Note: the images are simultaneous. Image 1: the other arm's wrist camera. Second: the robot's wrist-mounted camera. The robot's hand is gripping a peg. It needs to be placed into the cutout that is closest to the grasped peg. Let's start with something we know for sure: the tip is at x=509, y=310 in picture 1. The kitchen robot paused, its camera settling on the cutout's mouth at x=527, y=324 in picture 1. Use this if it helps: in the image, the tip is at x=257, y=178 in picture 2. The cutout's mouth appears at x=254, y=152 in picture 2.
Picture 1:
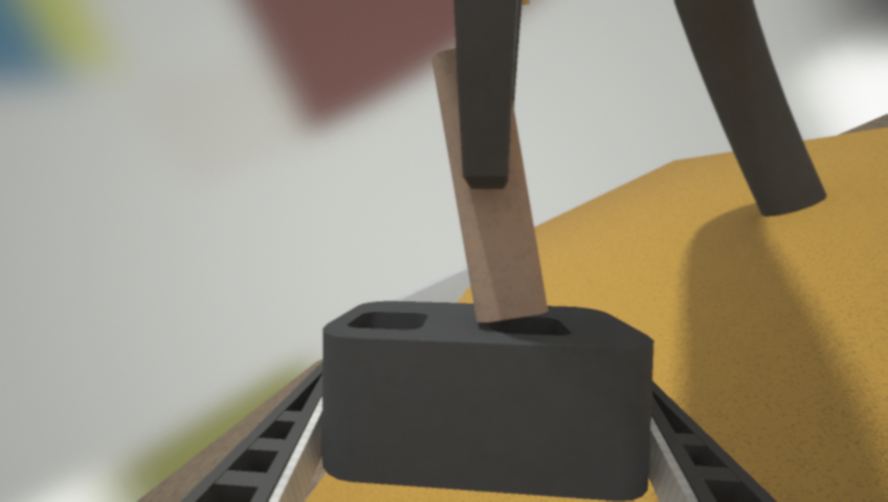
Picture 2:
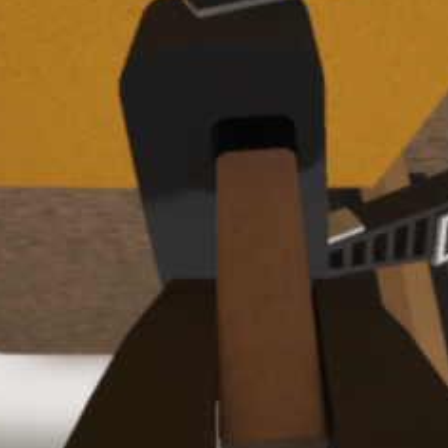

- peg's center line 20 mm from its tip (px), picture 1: x=491, y=207
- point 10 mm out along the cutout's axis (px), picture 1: x=528, y=272
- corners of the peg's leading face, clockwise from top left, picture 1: x=475, y=309, x=537, y=299, x=551, y=312, x=476, y=323
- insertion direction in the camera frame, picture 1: [-0.02, 1.00, 0.04]
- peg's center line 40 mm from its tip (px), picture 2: x=271, y=404
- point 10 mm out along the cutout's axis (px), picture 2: x=256, y=188
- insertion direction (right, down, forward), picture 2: [-0.09, -0.51, 0.85]
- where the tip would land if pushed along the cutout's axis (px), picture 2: x=257, y=169
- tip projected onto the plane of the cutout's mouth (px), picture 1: x=509, y=324
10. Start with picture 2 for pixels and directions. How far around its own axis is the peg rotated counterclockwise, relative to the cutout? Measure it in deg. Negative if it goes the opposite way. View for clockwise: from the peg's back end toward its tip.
0.0
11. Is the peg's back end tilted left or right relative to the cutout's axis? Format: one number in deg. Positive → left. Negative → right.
-0.1
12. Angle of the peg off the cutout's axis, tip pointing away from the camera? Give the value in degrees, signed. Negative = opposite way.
-10.8
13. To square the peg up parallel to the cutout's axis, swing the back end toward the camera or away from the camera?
toward
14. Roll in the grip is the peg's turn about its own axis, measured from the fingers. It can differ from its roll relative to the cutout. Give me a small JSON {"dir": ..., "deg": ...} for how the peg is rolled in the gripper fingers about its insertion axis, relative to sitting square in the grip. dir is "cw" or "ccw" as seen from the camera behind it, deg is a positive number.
{"dir": "ccw", "deg": 6.0}
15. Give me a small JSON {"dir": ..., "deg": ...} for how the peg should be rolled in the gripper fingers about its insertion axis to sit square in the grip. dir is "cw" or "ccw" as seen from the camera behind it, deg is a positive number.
{"dir": "cw", "deg": 6.0}
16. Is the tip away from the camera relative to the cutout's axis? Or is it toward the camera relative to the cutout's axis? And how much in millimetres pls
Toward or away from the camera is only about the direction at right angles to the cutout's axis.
away, 3.3 mm
